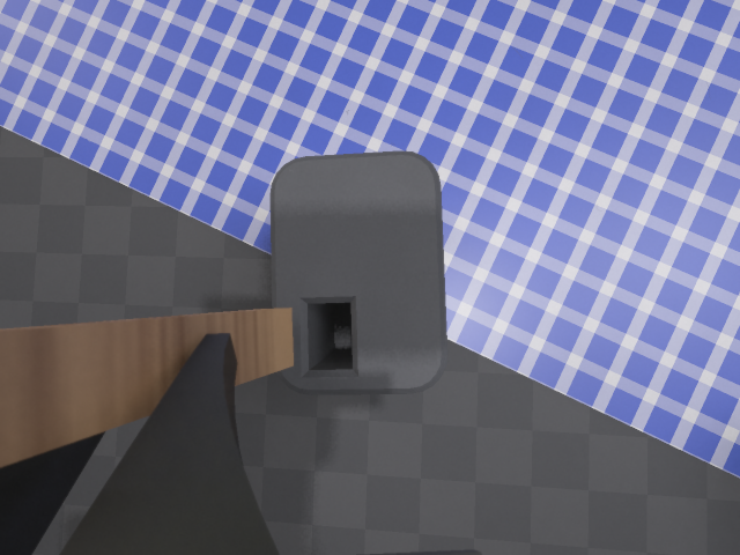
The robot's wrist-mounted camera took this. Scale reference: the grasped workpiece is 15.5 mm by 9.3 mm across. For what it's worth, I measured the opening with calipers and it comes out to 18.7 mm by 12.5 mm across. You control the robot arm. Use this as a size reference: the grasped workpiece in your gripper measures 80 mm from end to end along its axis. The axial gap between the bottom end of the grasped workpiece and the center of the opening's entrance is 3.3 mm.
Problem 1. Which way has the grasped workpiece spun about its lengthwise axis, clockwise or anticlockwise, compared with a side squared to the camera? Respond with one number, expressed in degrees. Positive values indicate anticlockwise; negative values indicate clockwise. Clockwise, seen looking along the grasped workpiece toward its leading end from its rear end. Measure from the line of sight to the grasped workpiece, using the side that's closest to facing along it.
-9

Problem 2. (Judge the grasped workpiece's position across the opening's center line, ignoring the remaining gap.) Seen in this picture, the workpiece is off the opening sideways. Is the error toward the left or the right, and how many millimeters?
Toward the left, 13.3 mm

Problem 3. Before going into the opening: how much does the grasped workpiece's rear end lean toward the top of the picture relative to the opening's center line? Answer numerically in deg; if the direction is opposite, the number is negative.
-1

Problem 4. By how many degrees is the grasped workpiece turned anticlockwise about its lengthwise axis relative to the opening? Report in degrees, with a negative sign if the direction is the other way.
1

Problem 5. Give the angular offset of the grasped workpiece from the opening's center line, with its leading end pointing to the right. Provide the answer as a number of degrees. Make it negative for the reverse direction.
14

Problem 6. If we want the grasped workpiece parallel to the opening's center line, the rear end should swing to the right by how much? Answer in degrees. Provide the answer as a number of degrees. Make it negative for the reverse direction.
14

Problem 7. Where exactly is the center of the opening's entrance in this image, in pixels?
(328, 336)

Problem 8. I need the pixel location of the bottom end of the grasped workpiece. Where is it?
(278, 336)

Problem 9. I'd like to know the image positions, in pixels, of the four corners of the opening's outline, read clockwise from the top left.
(305, 303), (350, 302), (352, 370), (307, 371)

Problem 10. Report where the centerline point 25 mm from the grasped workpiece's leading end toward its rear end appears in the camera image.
(216, 349)

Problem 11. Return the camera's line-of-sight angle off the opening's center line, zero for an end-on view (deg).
12

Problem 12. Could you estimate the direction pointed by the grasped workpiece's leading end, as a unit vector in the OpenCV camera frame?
[0.33, 0.03, 0.94]

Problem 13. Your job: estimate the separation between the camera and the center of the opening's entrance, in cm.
11.7 cm

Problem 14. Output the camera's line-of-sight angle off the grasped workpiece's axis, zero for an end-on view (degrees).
32

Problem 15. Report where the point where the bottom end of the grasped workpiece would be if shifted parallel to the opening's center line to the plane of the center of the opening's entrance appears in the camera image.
(281, 335)

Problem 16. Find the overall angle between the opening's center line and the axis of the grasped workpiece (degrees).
14
